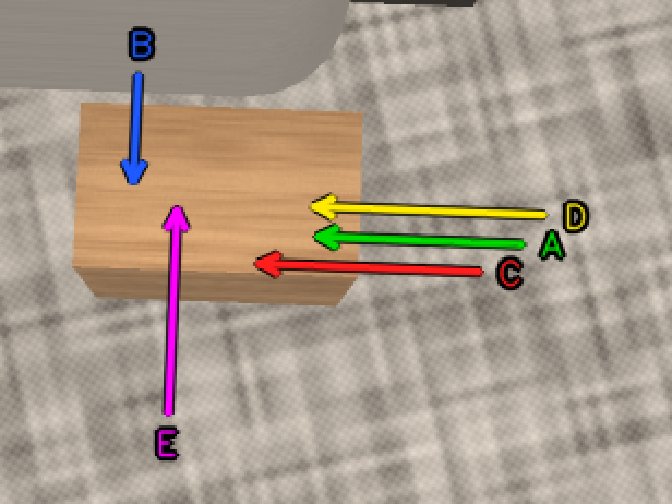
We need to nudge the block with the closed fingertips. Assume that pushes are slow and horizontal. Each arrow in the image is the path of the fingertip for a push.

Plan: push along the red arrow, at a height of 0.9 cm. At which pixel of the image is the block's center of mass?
(218, 212)

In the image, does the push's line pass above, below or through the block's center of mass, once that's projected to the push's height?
Below it

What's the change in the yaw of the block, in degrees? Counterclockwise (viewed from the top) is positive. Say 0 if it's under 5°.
-17
